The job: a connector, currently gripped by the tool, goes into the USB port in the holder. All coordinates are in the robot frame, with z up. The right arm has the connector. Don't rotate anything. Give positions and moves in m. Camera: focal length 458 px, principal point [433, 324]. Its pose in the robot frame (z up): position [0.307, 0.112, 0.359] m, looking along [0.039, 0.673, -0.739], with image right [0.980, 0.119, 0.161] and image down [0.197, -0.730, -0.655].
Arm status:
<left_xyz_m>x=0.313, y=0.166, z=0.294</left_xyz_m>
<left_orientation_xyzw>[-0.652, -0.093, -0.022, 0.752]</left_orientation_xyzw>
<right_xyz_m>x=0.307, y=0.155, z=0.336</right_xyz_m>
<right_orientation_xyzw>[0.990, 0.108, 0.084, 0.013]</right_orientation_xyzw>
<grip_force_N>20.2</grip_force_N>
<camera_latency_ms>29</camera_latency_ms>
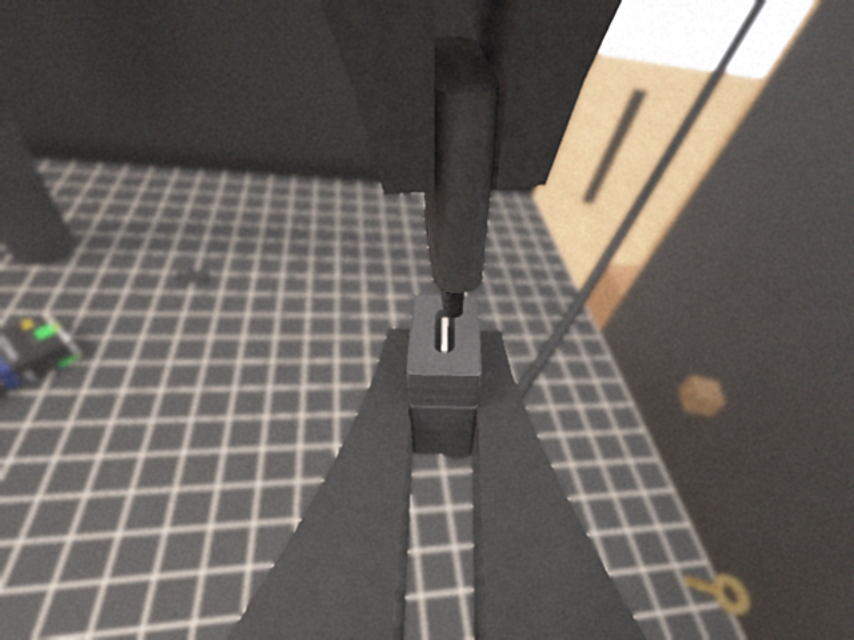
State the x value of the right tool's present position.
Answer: 0.307
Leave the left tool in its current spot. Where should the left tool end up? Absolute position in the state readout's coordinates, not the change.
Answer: x=0.313, y=0.166, z=0.294
